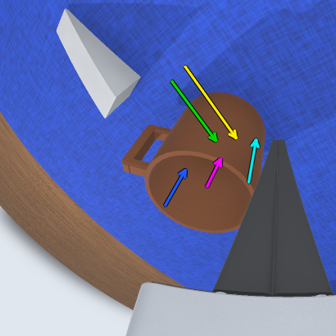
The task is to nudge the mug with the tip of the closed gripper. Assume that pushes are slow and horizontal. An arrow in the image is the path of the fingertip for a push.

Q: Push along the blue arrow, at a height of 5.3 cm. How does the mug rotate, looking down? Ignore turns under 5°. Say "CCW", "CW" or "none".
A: CW
